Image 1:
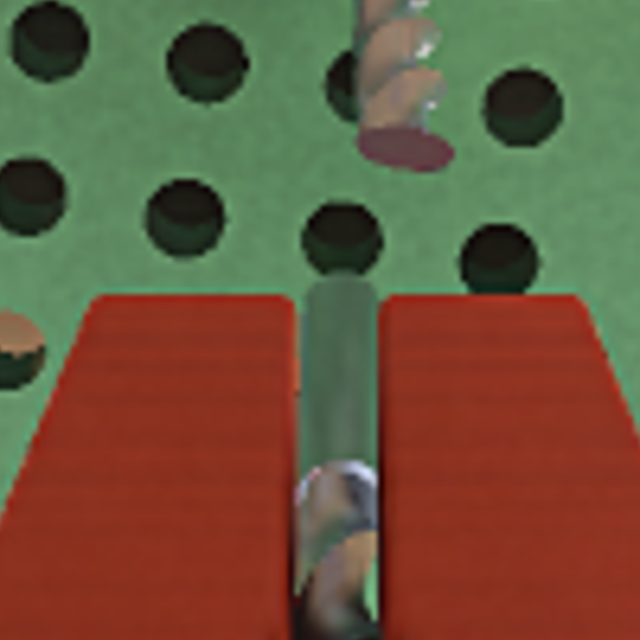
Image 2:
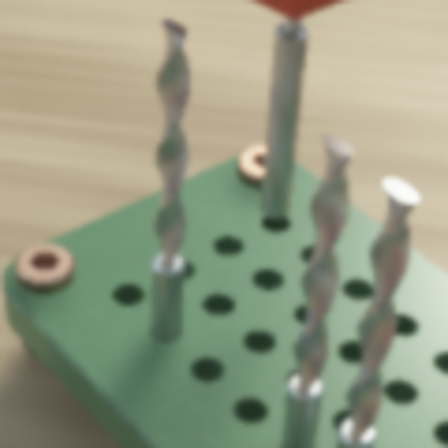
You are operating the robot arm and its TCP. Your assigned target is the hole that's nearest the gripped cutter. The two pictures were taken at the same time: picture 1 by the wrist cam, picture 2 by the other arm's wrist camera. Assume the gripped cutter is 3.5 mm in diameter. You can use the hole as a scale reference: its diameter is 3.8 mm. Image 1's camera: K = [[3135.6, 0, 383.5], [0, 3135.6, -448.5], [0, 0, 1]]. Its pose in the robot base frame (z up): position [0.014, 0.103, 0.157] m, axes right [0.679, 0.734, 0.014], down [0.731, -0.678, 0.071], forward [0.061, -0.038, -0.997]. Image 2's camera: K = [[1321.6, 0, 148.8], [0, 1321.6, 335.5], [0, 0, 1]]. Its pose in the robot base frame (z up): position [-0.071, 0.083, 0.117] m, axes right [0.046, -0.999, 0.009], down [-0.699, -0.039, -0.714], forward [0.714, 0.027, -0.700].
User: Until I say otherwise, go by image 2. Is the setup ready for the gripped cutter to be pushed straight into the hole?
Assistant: Yes. It's lined up and straight, so slide it straight in.
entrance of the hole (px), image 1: [342, 240]
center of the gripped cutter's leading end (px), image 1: [342, 308]
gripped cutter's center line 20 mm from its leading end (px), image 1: [342, 475]
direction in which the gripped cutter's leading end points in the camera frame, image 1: [-0.01, -0.07, 1.00]
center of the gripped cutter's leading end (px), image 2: [274, 210]
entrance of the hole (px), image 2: [268, 279]
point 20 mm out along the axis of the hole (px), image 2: [281, 139]
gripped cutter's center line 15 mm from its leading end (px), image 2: [285, 98]
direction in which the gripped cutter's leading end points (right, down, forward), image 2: [-0.01, 0.71, 0.70]
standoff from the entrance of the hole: 10 mm
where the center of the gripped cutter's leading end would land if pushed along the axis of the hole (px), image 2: [268, 279]
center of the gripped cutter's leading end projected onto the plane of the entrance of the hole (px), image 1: [342, 239]
